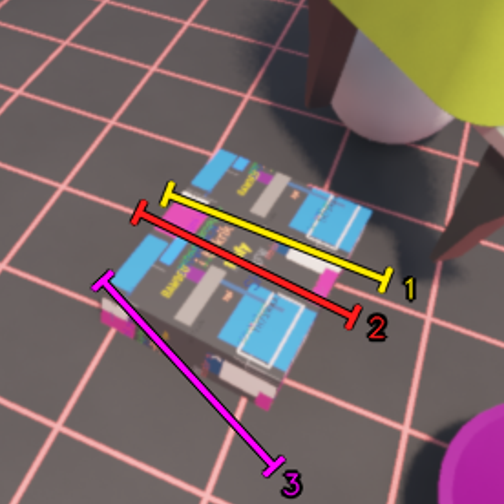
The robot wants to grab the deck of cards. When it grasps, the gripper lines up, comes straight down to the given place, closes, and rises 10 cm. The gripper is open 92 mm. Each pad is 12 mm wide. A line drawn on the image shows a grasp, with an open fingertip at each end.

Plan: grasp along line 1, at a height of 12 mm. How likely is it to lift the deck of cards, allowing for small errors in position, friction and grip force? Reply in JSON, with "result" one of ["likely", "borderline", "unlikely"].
{"result": "likely"}
